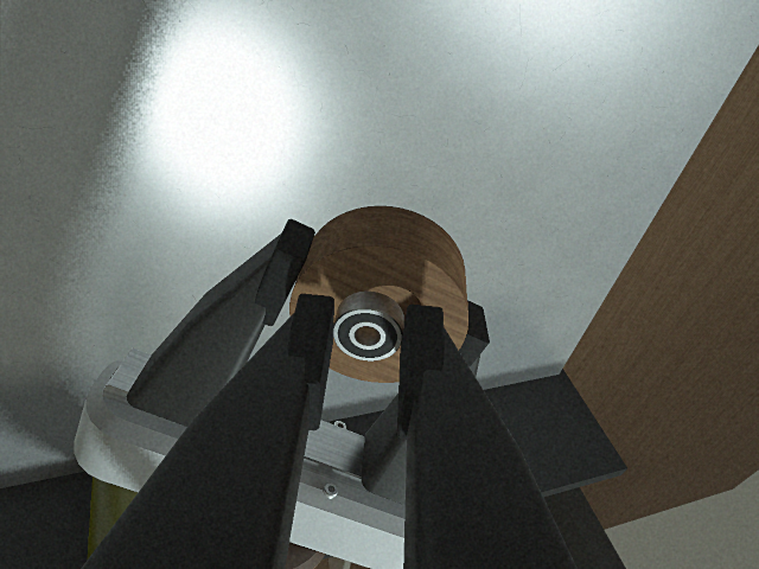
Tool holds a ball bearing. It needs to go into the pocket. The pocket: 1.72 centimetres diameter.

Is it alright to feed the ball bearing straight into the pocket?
Not yet. Shift the ball bearing 5 mm right and 3 mm to the far side. Then slide it straight in.
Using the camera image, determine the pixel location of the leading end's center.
[370, 318]
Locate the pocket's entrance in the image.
[389, 314]
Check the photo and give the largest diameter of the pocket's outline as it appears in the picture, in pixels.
67 px
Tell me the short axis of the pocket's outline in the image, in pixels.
51 px
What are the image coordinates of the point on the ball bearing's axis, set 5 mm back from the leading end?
[368, 331]
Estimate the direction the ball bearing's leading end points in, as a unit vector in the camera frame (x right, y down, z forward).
[0.08, -0.59, 0.80]
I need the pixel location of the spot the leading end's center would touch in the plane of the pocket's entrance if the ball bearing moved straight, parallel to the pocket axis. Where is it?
[372, 303]
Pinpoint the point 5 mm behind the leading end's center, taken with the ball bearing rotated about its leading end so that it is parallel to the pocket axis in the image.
[367, 332]
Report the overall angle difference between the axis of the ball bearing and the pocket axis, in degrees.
1 degree
